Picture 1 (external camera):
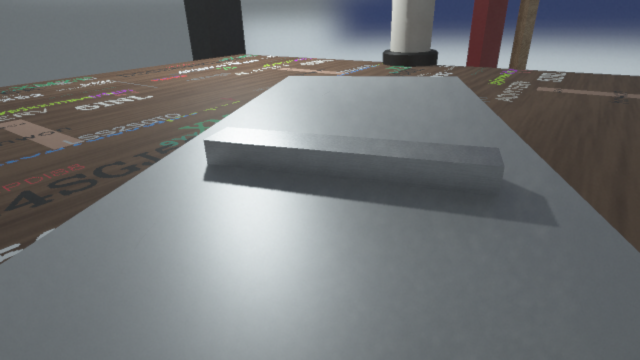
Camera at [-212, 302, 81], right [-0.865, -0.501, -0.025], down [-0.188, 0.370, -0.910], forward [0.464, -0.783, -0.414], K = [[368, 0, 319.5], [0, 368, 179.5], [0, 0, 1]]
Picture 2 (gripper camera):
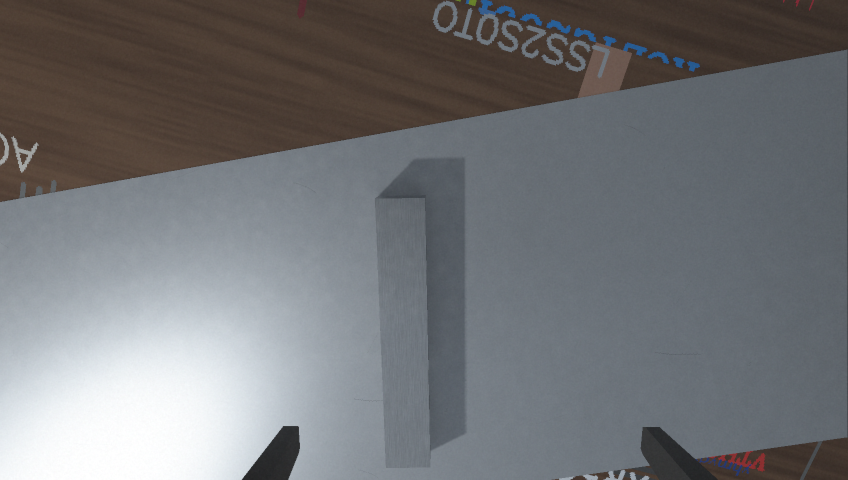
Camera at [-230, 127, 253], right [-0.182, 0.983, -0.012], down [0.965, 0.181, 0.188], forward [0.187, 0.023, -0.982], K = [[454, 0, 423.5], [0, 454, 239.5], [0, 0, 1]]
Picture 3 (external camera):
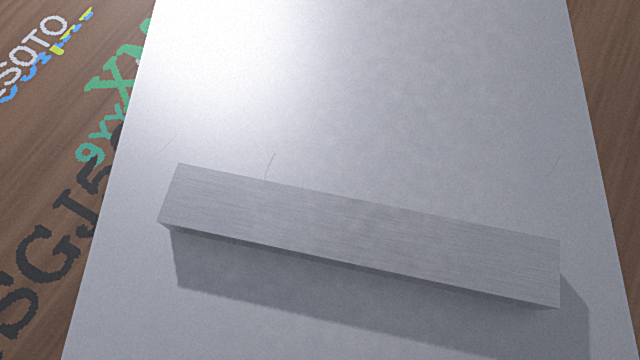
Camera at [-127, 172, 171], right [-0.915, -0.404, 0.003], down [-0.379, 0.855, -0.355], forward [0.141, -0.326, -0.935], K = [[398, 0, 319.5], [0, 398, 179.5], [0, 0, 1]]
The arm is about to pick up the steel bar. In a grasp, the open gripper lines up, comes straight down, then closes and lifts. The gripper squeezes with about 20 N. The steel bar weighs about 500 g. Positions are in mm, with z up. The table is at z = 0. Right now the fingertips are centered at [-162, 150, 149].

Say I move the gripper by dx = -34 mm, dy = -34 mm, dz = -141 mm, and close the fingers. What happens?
It swings in the fingers, since they grip too far from its center of mass.

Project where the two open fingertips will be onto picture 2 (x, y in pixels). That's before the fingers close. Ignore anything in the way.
[318, 212] and [478, 211]

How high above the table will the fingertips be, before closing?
8 mm

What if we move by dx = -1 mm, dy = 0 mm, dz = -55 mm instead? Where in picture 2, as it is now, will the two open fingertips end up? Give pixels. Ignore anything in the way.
[341, 343] and [574, 343]

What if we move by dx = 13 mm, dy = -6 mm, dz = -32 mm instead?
[301, 409] and [567, 409]

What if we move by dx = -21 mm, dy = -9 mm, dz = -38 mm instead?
[313, 304] and [579, 303]

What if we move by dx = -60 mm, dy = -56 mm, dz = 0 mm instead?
[89, 164] and [471, 161]

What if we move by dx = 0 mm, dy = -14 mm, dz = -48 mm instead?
[299, 348] and [542, 348]

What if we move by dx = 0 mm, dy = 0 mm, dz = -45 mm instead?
[335, 359] and [583, 359]
